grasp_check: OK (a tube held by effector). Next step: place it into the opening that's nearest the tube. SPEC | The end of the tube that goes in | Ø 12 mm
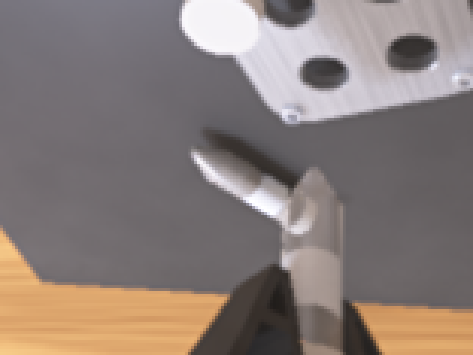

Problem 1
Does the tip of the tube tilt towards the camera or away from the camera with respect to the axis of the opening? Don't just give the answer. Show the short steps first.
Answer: If it were straight, the tube would be seen about 55° from end-on
It's seen about 45° from end-on
Its tail end leans 55 - 45 = 10° towards the camera, so its tip points away from the camera
So: Away
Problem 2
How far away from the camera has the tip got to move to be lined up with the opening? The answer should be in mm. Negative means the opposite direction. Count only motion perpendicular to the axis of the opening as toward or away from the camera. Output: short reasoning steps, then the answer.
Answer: Tip at (314, 172), opening at (324, 74)
Gap along the axis ≈ 30.8 mm
Pushed straight in, it lands at (324, 74)
Its miss has a component of 0.0 px away from the camera
Scale that way ≈ 2.71 px/mm
Offset = 0.0 / 2.71 = 0.0 mm
So: 0.0
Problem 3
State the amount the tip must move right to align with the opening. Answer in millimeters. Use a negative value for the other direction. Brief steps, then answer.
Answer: Tip at (314, 172), opening at (324, 74)
Gap along the axis ≈ 30.8 mm
Pushed straight in, it lands at (324, 74)
Its miss has a component of 0.0 px left
Scale that way ≈ 3.91 px/mm
Offset = 0.0 / 3.91 = 0.0 mm
So: 0.0
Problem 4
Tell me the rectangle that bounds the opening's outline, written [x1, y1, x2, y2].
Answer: [299, 57, 348, 91]
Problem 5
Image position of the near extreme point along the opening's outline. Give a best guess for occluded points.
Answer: (325, 57)
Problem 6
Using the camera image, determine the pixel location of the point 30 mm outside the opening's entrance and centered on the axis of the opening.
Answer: (315, 169)
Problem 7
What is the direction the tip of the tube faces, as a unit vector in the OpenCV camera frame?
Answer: [0.03, -0.69, 0.73]
